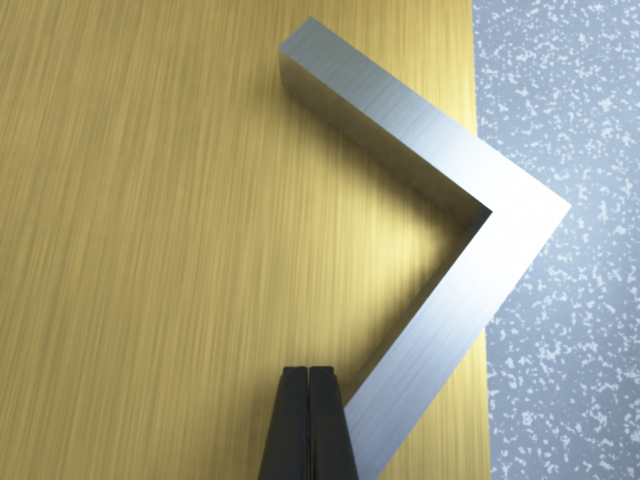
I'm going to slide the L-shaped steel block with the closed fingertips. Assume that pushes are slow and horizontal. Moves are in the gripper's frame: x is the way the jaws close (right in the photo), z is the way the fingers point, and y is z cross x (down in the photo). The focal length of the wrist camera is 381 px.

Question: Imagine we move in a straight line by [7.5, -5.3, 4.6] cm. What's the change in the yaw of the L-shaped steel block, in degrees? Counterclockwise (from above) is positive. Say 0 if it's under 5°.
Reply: 18
